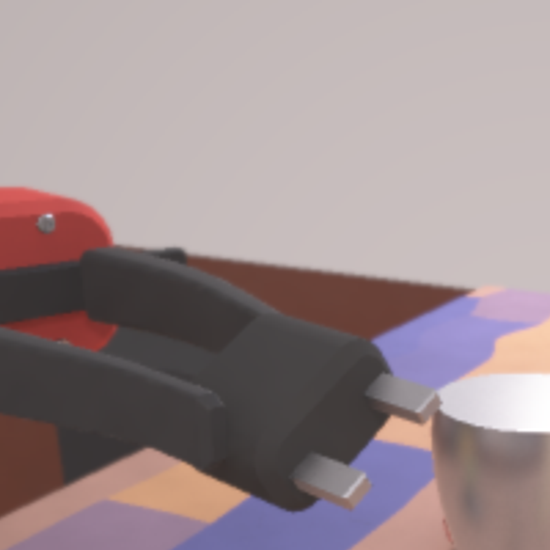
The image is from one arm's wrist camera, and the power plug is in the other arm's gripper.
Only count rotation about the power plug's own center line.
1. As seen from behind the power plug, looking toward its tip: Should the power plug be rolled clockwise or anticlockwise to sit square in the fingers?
Anticlockwise
